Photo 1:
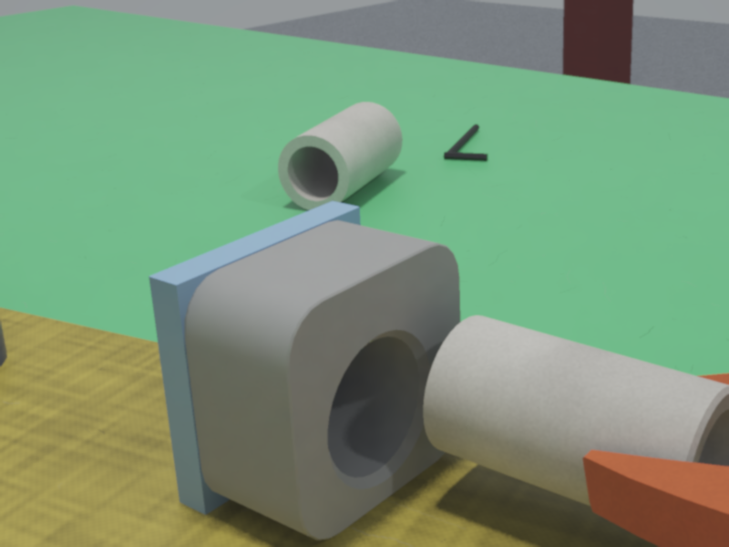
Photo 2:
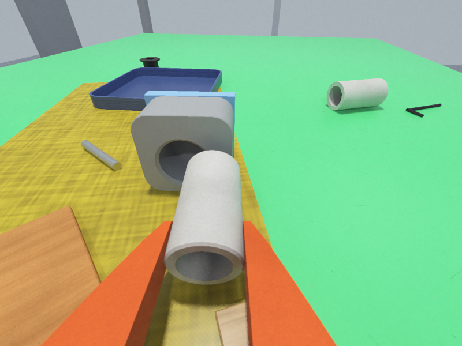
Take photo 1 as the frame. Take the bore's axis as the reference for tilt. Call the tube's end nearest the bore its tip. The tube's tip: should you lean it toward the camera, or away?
away
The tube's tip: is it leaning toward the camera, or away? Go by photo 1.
toward
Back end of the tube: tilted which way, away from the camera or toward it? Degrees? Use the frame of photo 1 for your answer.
Away from the camera, 3°
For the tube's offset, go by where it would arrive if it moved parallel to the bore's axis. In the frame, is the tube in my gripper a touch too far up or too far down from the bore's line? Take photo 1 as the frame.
up
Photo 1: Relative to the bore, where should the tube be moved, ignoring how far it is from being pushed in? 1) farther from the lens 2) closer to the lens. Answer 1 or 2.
2
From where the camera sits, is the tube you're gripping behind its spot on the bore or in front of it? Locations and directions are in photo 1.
Behind
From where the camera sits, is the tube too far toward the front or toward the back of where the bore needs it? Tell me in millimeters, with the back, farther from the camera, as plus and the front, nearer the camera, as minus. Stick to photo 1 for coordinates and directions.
+16.0 mm
